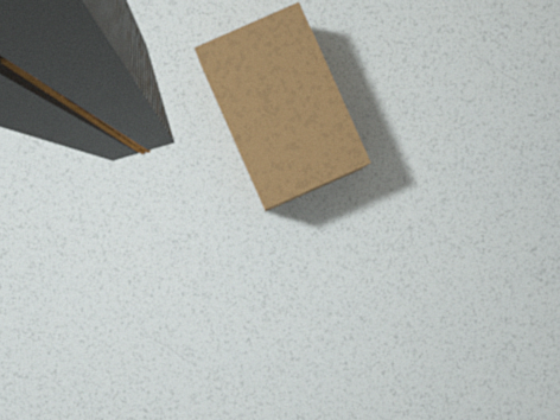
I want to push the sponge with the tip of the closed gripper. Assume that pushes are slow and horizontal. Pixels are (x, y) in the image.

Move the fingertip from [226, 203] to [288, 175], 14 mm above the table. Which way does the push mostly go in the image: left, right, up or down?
right

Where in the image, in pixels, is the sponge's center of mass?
[281, 111]

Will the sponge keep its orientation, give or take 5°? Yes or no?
No
